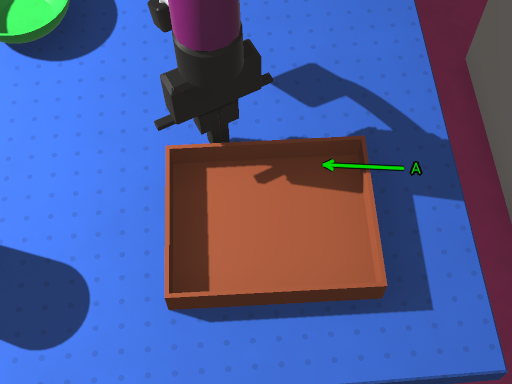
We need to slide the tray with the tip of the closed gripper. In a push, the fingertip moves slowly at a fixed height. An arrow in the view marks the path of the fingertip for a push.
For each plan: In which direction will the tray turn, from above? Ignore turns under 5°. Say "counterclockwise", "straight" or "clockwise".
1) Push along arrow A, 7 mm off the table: counterclockwise
